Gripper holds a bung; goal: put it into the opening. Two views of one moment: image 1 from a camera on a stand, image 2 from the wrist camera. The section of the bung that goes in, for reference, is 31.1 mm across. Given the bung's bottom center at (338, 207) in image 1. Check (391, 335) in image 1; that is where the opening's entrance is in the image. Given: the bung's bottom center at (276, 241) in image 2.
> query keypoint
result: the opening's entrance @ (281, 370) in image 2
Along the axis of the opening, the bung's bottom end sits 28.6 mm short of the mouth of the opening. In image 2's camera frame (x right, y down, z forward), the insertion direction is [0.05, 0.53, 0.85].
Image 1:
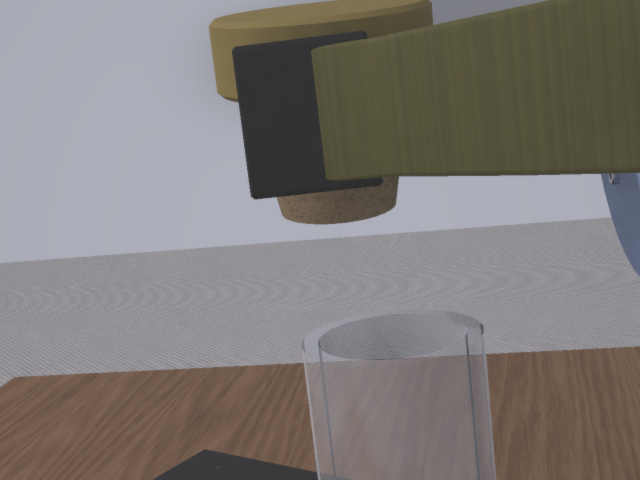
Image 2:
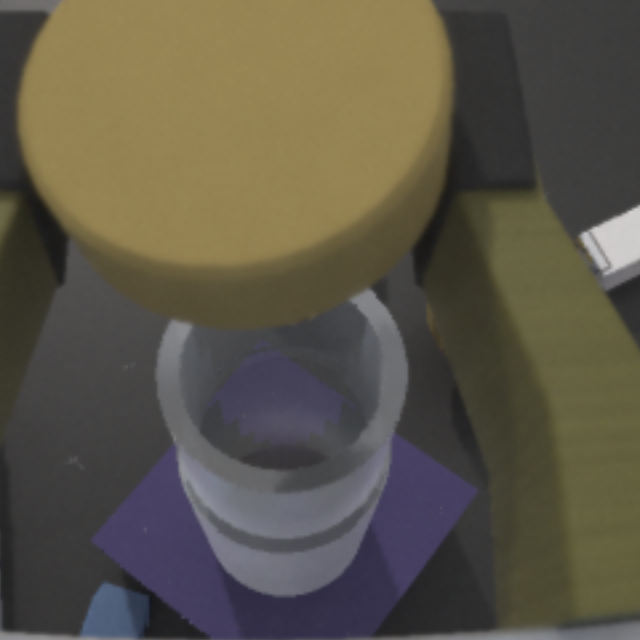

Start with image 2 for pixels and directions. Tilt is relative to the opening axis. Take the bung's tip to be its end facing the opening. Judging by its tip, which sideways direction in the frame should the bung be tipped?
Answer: Left

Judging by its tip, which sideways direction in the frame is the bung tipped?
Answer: Right

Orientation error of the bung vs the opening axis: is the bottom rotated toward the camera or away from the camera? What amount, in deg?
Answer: 1.1 degrees away

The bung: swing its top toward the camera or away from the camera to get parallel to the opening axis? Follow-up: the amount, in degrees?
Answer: 1.1 degrees away

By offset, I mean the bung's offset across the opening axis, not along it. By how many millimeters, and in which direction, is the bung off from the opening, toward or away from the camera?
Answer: 8 mm away from the camera

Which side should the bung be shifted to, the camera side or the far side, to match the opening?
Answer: The camera side, 8 mm.

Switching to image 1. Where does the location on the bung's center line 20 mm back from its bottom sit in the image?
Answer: (329, 111)

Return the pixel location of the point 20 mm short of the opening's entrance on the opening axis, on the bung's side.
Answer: (382, 243)

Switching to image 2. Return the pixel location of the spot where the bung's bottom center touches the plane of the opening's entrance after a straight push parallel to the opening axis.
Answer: (279, 320)

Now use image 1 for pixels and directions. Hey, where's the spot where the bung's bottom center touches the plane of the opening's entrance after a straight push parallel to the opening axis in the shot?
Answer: (353, 339)
